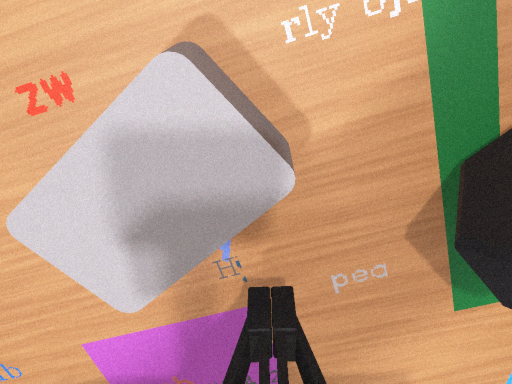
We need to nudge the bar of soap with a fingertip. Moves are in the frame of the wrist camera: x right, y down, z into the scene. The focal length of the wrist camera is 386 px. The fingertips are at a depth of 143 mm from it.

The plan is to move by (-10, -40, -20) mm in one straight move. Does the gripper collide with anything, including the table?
Yes.
